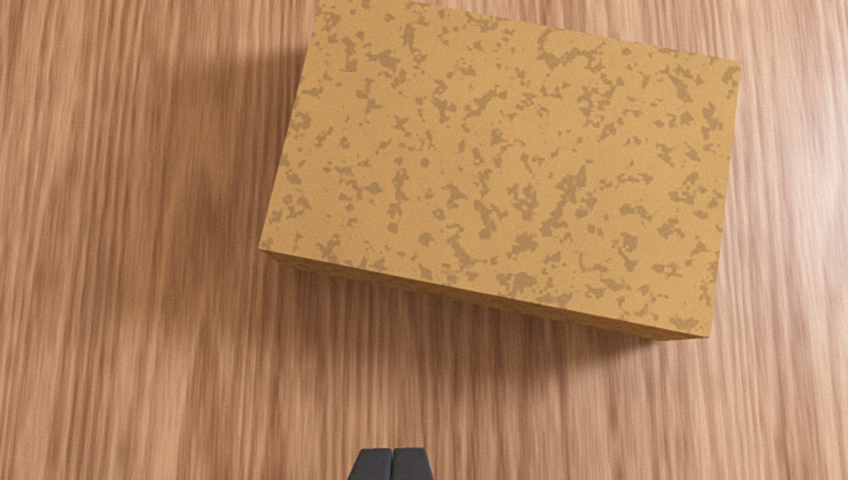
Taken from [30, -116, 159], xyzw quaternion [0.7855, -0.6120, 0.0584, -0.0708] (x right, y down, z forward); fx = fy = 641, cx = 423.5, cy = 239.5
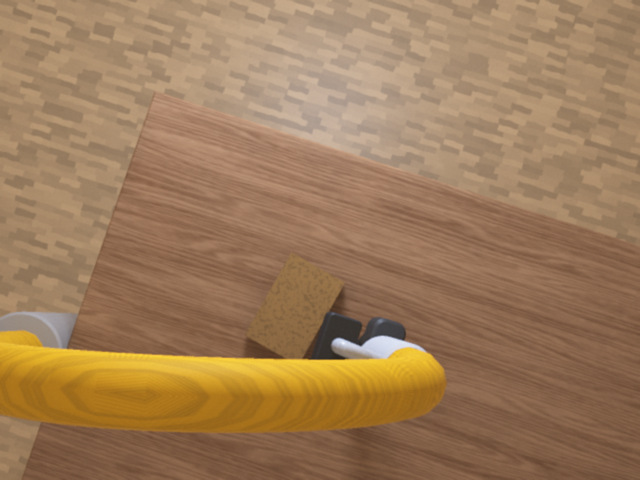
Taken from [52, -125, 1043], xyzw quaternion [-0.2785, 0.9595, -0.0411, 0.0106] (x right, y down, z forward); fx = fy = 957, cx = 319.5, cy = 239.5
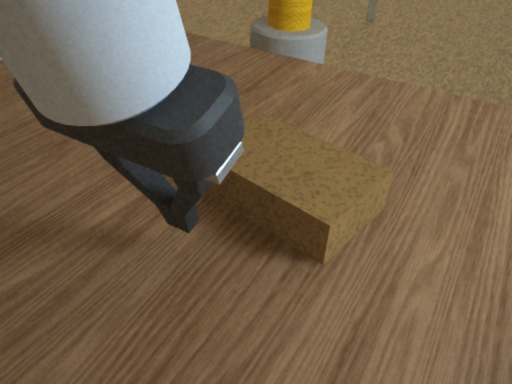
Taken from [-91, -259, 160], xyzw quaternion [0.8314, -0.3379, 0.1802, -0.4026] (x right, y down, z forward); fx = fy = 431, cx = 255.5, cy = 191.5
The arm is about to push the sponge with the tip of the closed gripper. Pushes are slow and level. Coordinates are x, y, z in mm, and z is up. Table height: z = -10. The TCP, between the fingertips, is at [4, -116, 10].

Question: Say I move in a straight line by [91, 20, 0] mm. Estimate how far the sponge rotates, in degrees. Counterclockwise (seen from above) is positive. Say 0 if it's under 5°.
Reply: -42
